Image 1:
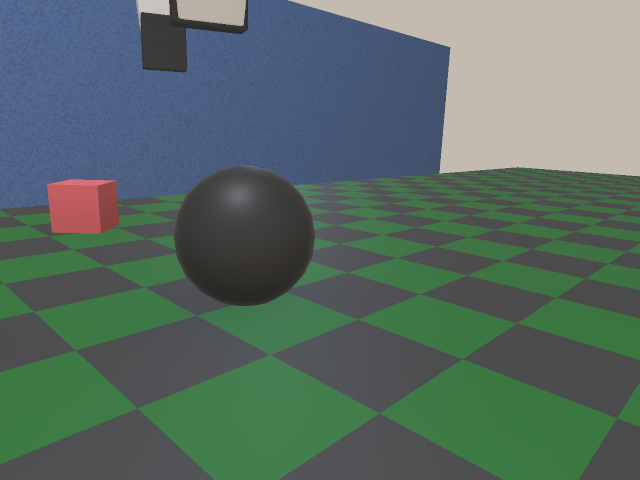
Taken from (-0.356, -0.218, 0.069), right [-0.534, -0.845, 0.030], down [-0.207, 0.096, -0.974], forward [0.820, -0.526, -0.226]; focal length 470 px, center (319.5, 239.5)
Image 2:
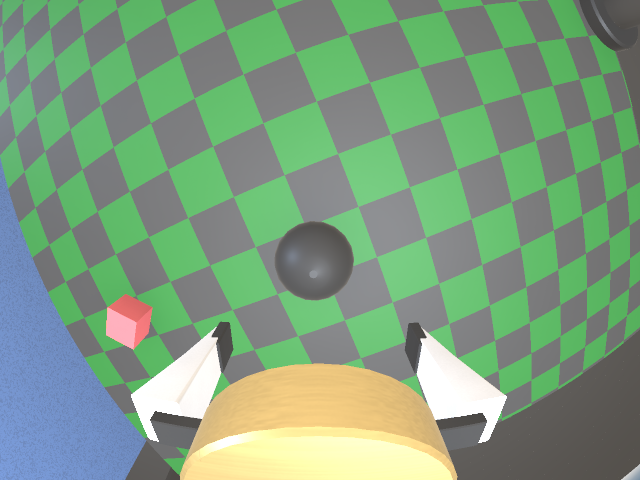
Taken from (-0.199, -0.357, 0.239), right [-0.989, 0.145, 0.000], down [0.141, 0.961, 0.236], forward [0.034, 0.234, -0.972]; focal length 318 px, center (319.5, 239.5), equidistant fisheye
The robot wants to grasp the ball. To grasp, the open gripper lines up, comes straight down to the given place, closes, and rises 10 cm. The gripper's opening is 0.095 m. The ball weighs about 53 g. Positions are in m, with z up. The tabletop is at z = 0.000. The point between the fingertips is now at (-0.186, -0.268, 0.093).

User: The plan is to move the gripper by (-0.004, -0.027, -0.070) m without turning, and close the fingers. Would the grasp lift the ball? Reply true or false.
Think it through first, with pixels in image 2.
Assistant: Open fingertips: (253, 252) and (385, 253)
Their height above the table: 0.023 m
Way in: clear.
The fingers overlap it by 0.032 m from their tips.
Width at the pads: 0.055 m
Once gripped, the pads press on it head-on.
Weight: about 53 g
Center of mass: (314, 260), 0.004 m horizontally from the middle of where it's gripped
The pads can hold that.
Answer: true

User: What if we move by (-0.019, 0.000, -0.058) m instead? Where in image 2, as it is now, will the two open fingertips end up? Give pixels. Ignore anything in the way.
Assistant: (277, 291) and (411, 291)

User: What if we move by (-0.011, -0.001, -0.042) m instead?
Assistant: (262, 301) and (406, 301)

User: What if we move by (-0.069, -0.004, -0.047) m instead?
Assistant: (350, 282) and (480, 279)

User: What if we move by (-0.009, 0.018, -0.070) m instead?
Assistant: (271, 308) and (395, 308)

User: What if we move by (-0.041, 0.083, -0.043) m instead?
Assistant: (326, 392) and (444, 385)

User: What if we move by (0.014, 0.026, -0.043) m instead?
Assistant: (237, 338) and (373, 340)

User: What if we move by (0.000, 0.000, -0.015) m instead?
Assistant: (237, 323) and (400, 324)

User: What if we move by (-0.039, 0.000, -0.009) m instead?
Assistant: (302, 321) and (464, 316)
